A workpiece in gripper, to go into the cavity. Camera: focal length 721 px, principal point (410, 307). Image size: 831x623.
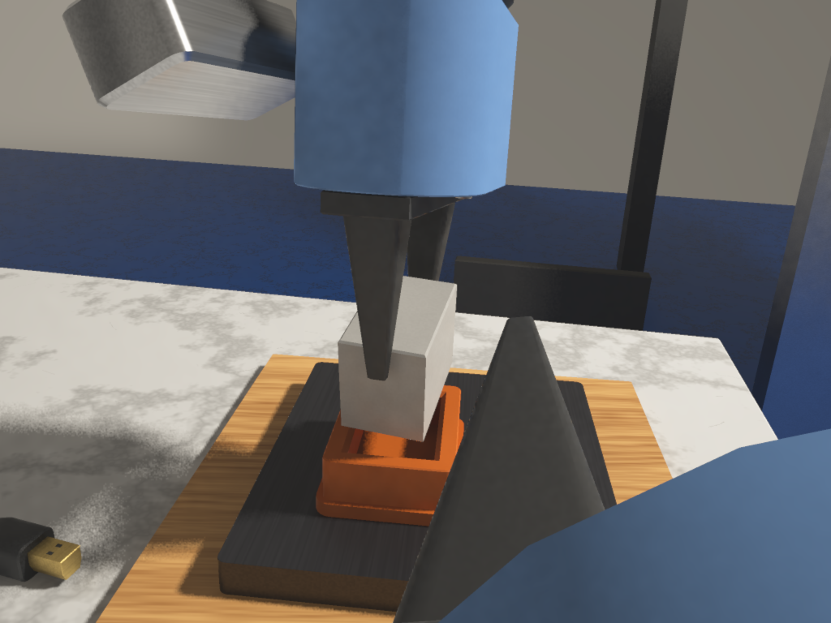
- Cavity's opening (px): (398, 419)
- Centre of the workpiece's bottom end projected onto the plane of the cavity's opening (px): (399, 416)
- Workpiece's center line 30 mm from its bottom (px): (401, 317)
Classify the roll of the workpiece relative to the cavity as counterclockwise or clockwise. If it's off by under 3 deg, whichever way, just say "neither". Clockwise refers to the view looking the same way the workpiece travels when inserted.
Clockwise
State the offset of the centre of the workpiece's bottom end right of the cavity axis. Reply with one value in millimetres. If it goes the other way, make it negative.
0
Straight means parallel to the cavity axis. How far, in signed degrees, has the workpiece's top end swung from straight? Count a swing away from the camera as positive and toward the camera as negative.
-12°
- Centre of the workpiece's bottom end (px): (400, 393)
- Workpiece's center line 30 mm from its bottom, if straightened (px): (403, 308)
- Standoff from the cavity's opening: 9 mm
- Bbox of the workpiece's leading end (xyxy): [344, 352, 450, 441]
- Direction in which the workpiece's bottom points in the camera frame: [-0.02, 0.84, 0.54]
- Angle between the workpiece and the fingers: 20 deg
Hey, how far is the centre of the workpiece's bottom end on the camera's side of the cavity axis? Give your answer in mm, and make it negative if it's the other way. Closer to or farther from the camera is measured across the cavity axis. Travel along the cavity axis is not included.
-2
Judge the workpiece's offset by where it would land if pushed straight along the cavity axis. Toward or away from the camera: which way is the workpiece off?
Away from the camera
